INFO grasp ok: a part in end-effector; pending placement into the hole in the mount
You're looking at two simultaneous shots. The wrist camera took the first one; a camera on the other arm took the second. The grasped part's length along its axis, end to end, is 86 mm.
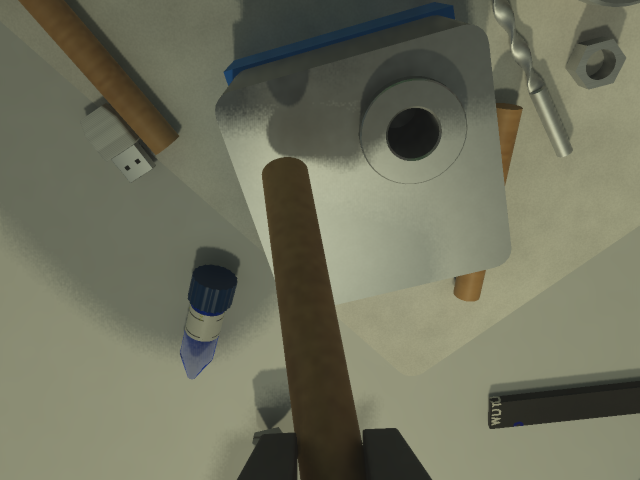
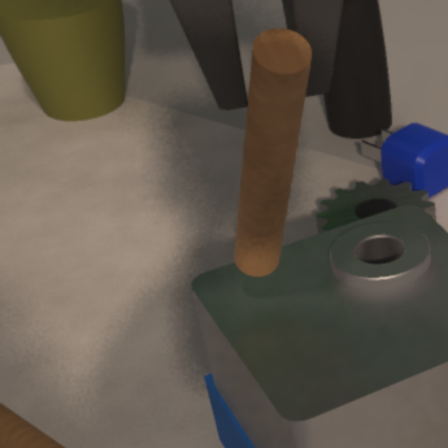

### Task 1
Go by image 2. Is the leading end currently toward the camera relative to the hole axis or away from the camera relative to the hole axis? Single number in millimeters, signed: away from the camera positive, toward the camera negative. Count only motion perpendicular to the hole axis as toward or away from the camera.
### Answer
-10.2
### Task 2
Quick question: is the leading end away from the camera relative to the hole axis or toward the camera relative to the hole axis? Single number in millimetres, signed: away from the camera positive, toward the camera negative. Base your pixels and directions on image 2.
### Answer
-10.2
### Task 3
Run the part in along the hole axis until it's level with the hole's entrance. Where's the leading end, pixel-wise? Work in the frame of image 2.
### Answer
(262, 286)
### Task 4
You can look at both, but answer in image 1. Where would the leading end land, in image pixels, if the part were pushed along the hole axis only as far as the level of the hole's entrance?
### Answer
(286, 161)
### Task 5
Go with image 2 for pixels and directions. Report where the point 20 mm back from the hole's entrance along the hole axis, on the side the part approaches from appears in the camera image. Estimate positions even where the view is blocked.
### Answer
(373, 190)
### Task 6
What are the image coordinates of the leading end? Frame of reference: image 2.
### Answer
(257, 257)
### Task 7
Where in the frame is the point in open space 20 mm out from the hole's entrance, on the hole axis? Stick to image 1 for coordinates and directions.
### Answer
(429, 157)
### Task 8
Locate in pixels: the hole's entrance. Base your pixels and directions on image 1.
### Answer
(413, 134)
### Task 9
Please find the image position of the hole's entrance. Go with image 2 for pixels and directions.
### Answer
(379, 249)
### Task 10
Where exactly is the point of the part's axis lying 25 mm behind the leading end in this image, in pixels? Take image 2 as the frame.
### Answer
(263, 208)
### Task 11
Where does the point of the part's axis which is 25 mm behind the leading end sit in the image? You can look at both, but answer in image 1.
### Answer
(298, 253)
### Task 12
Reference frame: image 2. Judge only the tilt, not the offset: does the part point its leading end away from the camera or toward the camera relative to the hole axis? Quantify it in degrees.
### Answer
27° away
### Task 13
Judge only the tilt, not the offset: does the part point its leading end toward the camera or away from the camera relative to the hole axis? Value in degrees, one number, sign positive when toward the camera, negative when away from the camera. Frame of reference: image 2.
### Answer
-27
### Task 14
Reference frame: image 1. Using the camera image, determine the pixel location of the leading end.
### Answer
(285, 173)
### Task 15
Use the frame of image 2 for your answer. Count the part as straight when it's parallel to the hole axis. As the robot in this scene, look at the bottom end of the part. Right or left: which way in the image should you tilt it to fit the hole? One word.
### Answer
right
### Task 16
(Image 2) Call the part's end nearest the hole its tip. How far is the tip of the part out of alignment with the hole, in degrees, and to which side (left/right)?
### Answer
10 degrees, left
